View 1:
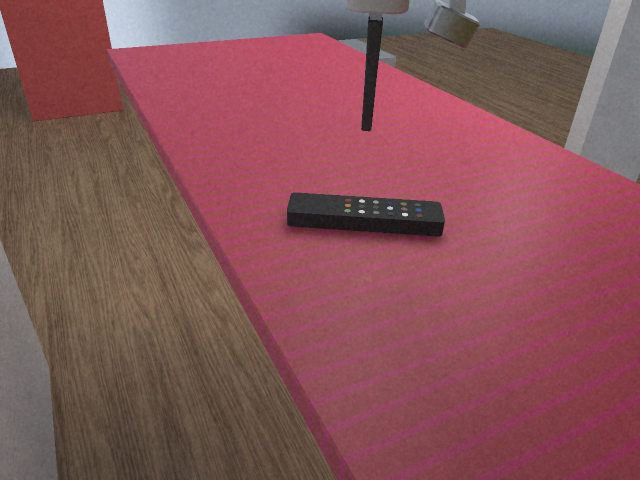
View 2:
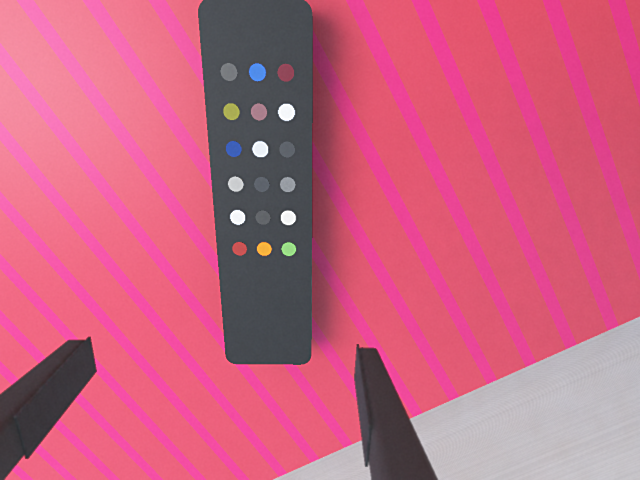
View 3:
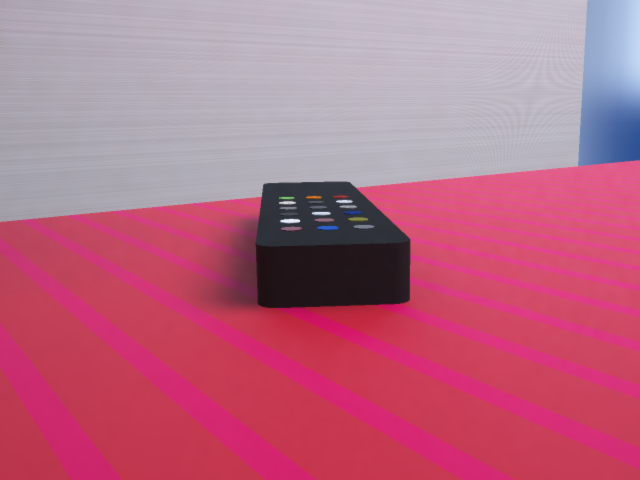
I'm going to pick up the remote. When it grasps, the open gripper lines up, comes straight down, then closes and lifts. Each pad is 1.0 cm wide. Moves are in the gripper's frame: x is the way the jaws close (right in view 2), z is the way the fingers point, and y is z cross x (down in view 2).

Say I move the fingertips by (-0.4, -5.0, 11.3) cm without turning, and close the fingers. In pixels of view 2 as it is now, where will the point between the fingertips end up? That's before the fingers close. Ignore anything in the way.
(264, 113)

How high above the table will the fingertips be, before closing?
1.2 cm

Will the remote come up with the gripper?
Yes.
